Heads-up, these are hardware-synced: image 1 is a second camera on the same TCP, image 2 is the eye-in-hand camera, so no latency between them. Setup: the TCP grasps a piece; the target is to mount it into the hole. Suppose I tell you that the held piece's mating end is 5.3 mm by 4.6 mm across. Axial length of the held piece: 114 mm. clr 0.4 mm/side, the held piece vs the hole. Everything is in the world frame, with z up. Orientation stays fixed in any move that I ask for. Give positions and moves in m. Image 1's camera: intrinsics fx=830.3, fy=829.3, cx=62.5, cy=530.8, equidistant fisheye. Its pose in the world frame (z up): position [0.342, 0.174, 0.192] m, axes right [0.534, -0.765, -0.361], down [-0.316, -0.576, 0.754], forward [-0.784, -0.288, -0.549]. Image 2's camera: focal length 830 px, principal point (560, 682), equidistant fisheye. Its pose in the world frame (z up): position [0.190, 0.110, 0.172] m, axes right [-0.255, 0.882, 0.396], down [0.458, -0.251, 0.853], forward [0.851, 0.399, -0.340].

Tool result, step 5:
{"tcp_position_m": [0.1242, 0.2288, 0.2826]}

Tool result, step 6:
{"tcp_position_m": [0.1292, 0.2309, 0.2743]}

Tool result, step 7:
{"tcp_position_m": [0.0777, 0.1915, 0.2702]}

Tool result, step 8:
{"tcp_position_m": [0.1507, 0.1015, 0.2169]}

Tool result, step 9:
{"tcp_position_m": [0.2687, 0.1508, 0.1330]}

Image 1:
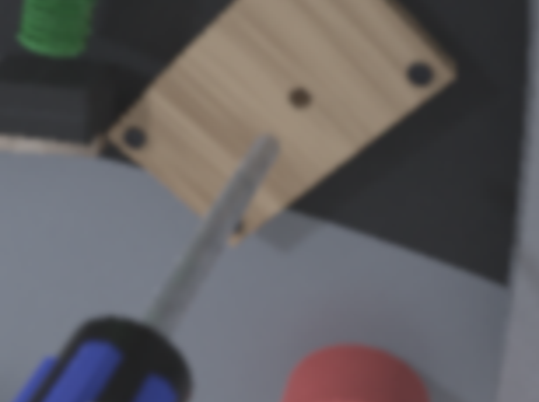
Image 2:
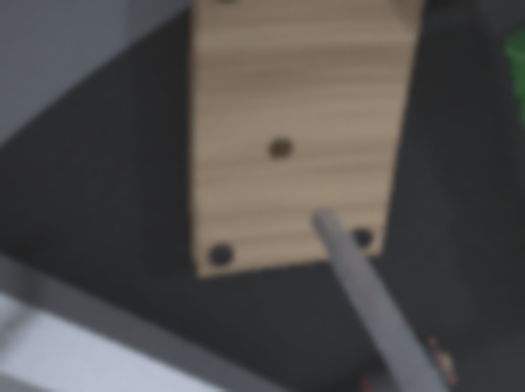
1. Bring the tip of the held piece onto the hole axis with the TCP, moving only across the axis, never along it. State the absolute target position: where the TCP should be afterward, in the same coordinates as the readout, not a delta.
[0.2689, 0.1483, 0.1330]
